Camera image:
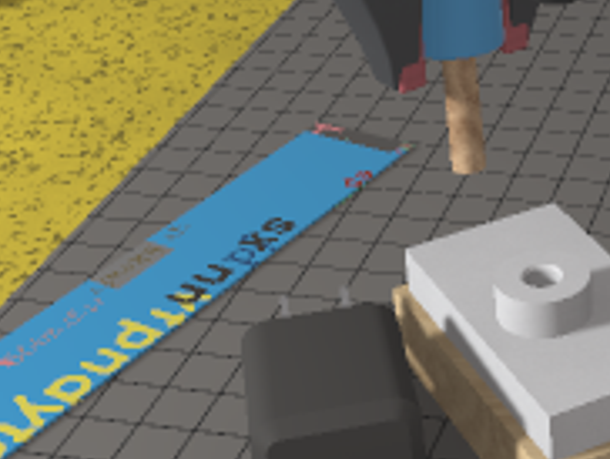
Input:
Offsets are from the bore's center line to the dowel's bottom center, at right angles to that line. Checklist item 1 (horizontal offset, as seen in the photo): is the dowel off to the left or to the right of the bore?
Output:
Left
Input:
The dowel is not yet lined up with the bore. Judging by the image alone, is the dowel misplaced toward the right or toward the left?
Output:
Toward the left
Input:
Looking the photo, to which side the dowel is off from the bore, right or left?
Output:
Left
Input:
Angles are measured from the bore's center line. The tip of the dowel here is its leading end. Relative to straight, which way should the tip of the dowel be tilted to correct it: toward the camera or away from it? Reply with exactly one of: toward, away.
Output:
away
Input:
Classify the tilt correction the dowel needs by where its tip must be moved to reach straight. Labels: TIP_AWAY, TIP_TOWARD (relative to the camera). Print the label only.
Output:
TIP_AWAY
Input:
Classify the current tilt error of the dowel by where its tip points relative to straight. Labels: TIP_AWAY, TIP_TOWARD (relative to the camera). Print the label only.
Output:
TIP_TOWARD
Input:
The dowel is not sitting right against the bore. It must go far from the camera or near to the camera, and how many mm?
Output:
Far from the camera, by 2.8 mm.
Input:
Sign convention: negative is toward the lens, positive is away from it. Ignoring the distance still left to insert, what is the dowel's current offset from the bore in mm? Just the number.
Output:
-2.8
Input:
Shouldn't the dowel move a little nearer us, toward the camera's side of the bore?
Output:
No
